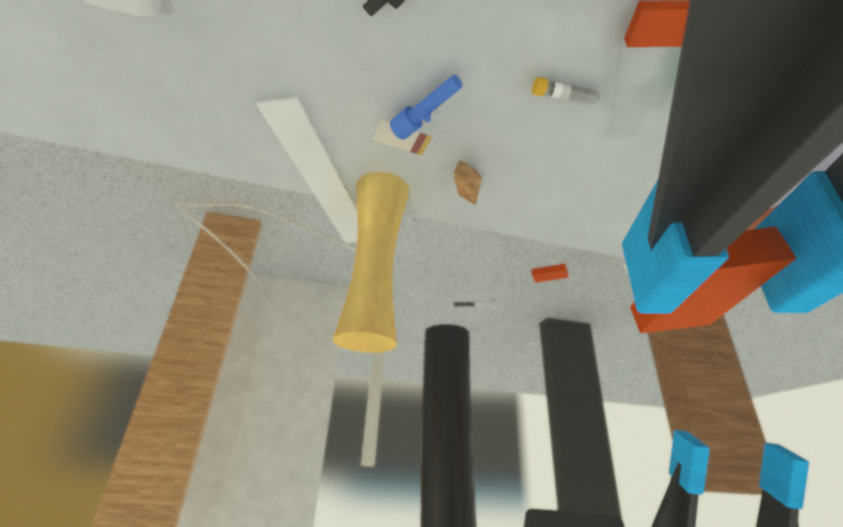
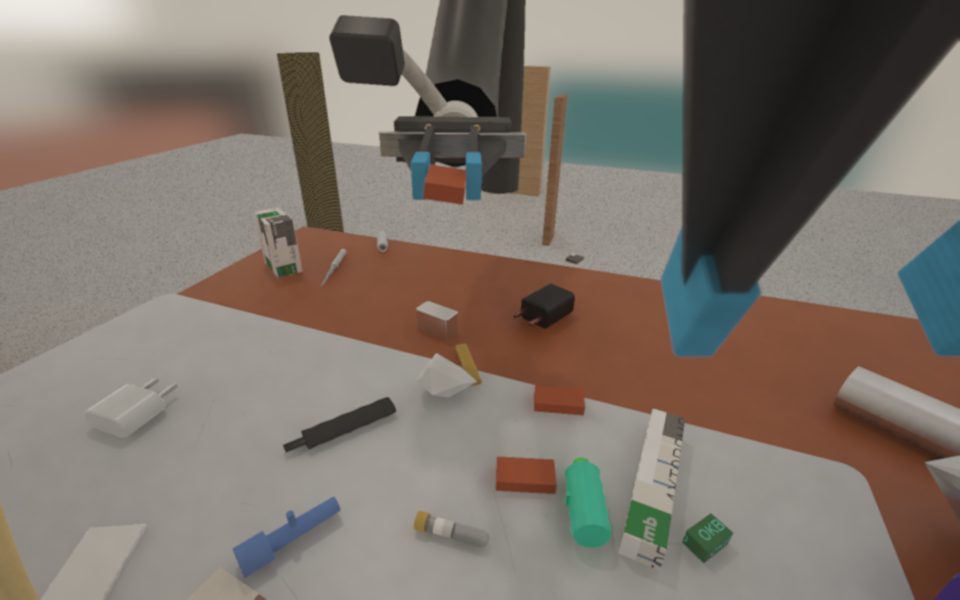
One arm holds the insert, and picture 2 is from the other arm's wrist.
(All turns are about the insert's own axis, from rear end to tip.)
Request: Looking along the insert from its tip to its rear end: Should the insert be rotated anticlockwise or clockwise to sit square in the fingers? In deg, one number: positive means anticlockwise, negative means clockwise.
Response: 8
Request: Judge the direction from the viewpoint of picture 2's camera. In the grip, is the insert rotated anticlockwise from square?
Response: No
